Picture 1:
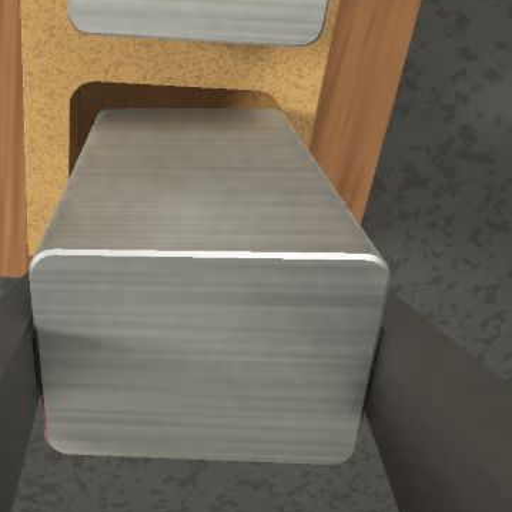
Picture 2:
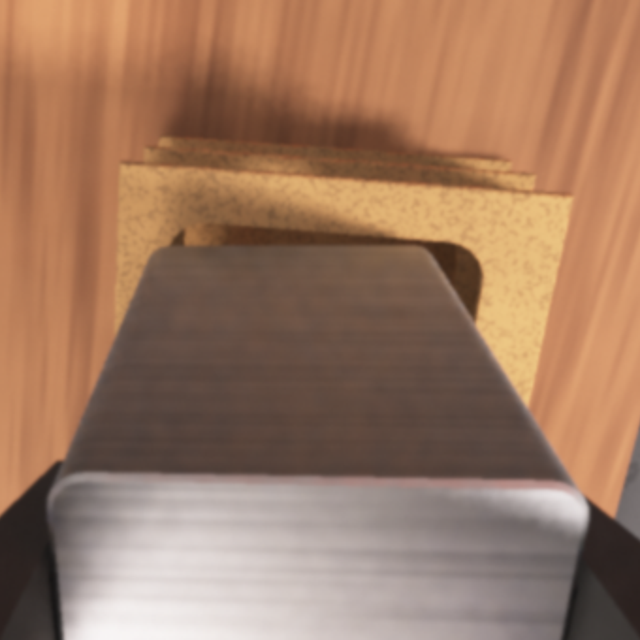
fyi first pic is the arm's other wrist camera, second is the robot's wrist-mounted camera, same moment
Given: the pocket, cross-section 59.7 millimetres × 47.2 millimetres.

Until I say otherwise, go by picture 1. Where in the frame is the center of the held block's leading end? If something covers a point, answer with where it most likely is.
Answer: (188, 177)

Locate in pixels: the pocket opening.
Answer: (170, 166)

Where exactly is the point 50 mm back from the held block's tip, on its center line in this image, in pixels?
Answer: (193, 254)

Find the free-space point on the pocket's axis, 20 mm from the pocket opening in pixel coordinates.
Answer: (172, 194)

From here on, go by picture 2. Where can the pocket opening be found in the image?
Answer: (312, 353)

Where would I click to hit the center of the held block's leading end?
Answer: (286, 348)

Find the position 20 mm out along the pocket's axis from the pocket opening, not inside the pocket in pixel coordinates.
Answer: (314, 387)

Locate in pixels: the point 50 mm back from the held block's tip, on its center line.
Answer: (294, 470)

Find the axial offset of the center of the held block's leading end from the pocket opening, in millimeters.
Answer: 3.7 mm

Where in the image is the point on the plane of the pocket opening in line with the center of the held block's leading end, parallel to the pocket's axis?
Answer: (286, 342)

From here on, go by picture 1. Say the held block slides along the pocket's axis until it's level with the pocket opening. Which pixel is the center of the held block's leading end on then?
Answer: (187, 172)

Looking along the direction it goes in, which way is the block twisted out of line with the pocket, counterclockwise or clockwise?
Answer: It's twisted 4° counterclockwise out of line.

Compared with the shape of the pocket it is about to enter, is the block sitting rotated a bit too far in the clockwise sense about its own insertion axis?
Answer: No

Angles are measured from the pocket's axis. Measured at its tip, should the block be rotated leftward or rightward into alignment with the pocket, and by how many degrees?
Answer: Leftward, 2°

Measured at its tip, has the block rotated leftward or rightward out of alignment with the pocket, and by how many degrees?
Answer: Rightward, 2°

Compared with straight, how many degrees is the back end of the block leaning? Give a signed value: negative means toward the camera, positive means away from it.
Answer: -3°

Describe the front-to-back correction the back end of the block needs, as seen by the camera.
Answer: Leaning away from the camera

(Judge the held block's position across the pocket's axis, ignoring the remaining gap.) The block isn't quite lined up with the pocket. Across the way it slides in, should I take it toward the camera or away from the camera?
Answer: toward

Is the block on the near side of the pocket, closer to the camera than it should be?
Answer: No
